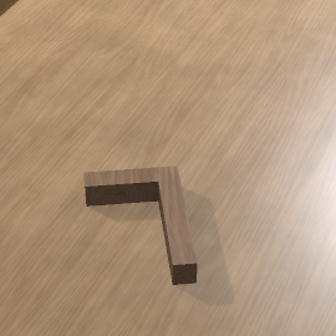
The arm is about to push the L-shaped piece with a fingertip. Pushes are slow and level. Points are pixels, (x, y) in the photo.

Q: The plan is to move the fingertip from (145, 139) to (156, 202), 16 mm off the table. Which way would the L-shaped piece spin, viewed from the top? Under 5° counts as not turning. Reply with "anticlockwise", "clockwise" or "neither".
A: neither
